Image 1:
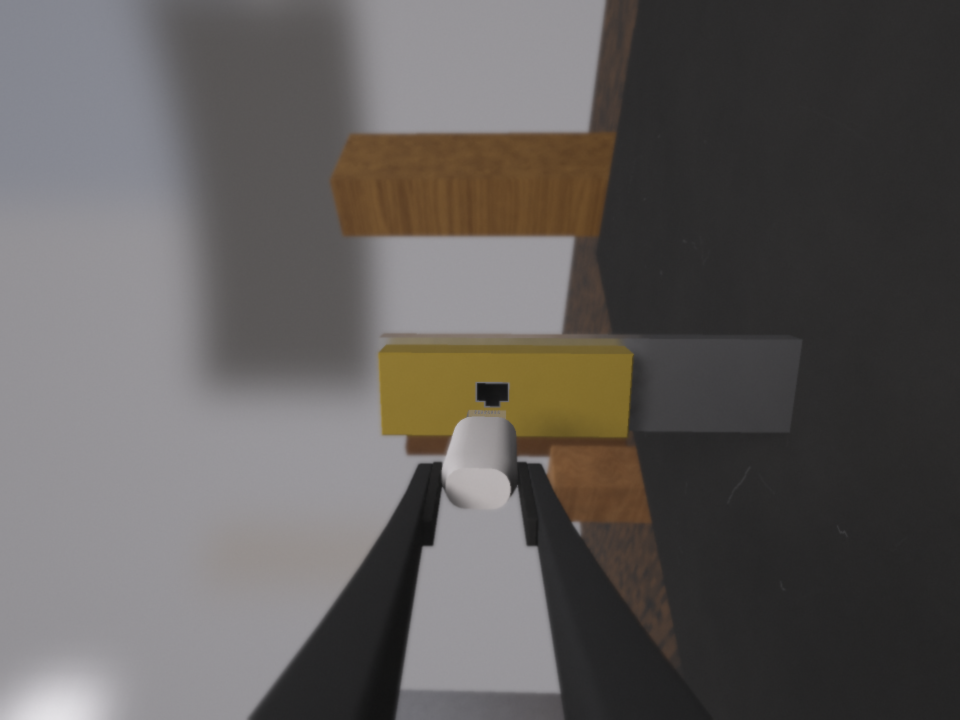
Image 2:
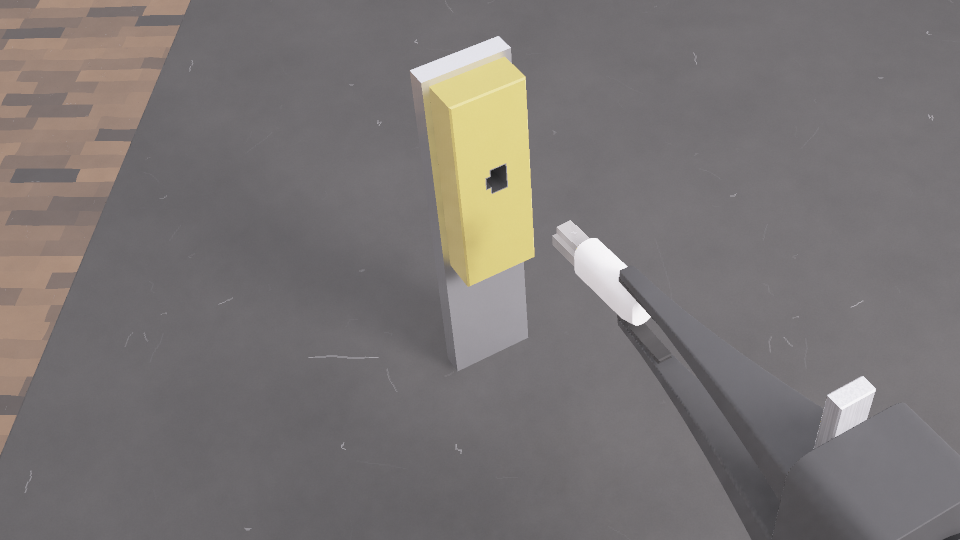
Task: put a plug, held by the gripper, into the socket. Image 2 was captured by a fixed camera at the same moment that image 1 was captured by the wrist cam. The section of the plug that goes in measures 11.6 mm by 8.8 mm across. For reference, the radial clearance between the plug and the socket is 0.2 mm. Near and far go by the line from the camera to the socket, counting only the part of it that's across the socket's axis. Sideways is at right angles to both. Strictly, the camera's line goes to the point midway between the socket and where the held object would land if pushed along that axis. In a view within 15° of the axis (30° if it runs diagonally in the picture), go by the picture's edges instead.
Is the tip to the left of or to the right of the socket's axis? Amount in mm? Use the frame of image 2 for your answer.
right, 3.9 mm
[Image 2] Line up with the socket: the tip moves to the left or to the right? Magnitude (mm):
left, 3.9 mm
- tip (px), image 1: (487, 420)
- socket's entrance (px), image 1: (492, 392)
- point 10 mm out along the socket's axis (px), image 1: (492, 399)
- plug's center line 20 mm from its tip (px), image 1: (484, 442)
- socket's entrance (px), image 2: (498, 178)
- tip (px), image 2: (563, 234)
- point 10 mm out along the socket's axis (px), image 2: (511, 192)
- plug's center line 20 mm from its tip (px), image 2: (594, 263)
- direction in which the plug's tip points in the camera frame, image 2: [-0.53, -0.56, 0.64]
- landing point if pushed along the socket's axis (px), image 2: (506, 172)
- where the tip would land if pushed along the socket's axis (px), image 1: (489, 382)
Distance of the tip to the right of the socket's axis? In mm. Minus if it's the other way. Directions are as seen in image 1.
-1.4
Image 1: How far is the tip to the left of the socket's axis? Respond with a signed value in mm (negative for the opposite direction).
1.4
